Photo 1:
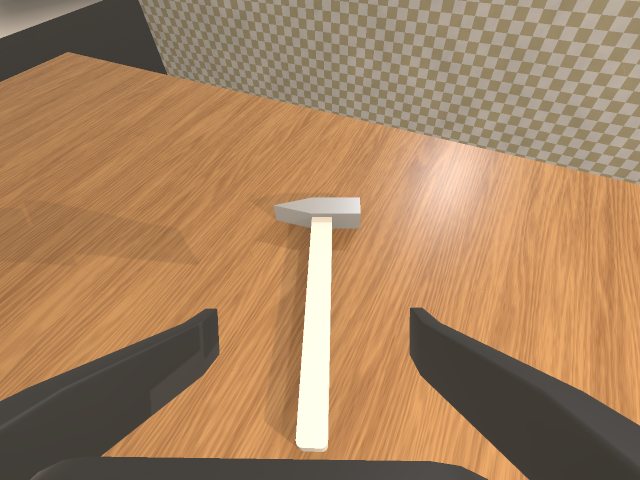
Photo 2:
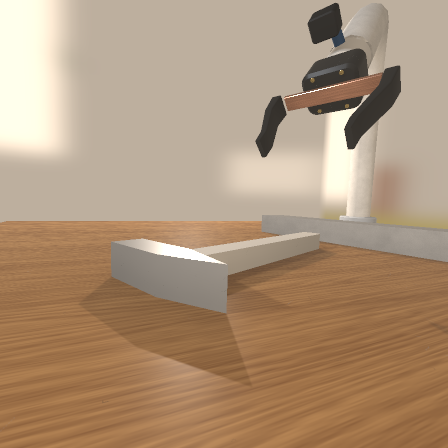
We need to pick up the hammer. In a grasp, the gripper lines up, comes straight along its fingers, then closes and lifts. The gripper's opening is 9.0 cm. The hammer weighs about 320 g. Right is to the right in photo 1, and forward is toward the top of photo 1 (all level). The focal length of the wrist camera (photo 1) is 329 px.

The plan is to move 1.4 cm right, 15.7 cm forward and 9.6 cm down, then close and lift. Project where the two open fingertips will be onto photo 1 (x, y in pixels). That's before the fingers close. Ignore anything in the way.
(289, 222) and (380, 220)

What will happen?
It's held firmly, and lifts cleanly.

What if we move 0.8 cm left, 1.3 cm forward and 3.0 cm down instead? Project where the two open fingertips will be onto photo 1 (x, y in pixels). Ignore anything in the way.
(223, 331) and (381, 331)

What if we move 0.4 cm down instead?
(220, 335) and (408, 334)

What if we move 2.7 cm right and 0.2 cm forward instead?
(275, 327) and (467, 327)

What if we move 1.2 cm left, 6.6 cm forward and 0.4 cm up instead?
(217, 223) and (370, 221)
